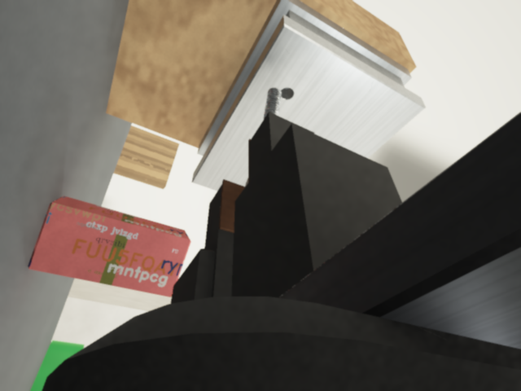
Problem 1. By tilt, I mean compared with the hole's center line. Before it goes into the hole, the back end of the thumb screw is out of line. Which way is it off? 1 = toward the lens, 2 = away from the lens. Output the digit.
2

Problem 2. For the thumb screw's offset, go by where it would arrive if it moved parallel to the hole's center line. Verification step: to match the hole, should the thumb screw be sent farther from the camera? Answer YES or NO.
YES

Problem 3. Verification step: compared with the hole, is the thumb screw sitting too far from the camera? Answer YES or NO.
NO

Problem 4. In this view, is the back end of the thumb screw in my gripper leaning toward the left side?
Yes

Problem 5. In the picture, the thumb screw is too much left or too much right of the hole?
Too much left

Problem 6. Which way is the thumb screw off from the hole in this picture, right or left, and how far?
Left, 3.7 mm

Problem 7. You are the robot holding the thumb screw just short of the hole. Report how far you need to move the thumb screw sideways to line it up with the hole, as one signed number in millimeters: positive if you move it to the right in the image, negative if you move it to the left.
+3.7 mm
